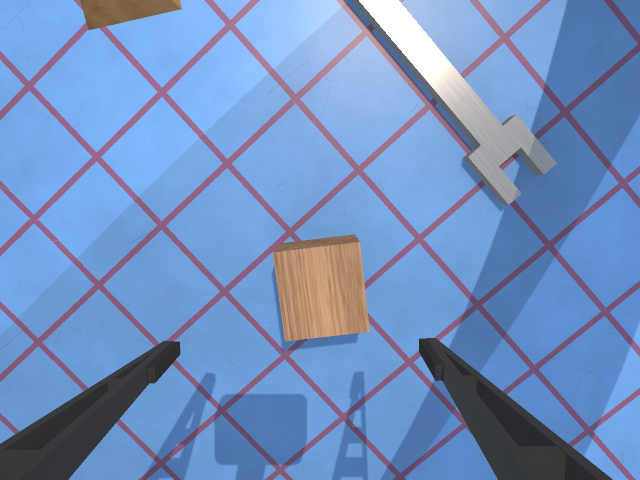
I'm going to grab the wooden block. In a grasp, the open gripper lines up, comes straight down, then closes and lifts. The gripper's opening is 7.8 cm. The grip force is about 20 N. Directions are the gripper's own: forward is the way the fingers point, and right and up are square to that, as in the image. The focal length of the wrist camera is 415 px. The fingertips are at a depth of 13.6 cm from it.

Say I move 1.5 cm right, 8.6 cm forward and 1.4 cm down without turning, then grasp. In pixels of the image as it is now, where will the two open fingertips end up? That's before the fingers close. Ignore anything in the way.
[264, 311] and [409, 309]

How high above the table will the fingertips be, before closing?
2.3 cm

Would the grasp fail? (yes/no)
no

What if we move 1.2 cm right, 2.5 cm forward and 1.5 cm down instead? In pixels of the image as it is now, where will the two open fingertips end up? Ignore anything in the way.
[236, 361] and [435, 359]

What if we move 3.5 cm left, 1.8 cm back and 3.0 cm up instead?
[25, 268] and [306, 265]

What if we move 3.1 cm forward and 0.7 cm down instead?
[207, 335] and [400, 333]

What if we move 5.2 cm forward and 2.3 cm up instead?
[218, 254] and [393, 251]

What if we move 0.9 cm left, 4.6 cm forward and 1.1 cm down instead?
[198, 332] and [375, 330]

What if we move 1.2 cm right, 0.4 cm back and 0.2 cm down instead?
[213, 358] and [458, 355]

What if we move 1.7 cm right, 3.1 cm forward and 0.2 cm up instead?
[249, 312] and [444, 309]
